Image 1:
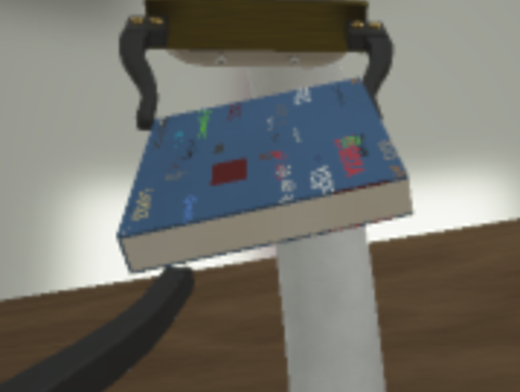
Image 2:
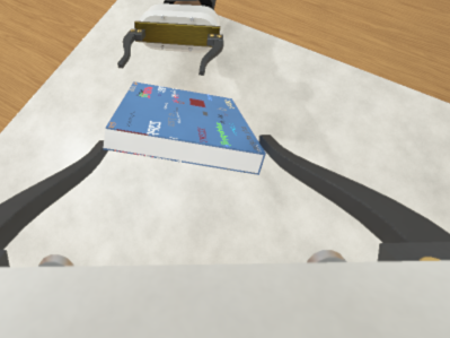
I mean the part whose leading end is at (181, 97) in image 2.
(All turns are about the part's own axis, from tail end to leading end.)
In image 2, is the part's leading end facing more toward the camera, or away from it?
Away
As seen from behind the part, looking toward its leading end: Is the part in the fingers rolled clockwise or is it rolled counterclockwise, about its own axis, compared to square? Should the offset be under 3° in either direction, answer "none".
Clockwise
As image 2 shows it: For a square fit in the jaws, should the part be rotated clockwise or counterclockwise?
Counterclockwise
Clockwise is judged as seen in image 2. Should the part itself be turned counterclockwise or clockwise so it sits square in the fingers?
Counterclockwise
